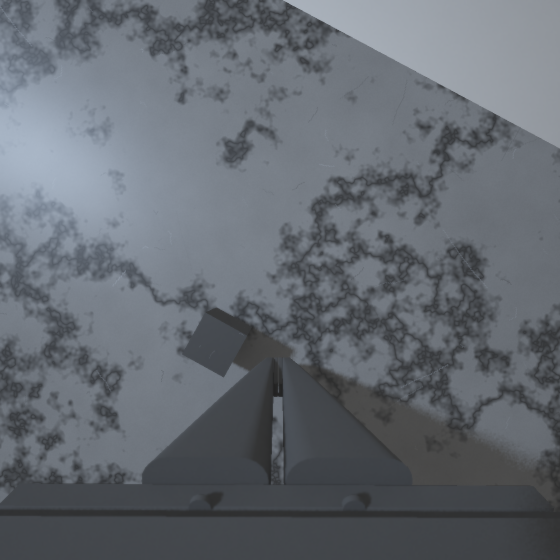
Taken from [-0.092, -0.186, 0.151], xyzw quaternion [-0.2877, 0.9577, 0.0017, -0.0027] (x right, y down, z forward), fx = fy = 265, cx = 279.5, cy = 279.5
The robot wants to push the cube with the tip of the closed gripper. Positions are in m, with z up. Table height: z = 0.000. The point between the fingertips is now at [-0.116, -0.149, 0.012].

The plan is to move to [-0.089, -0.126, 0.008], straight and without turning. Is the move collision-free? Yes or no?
No
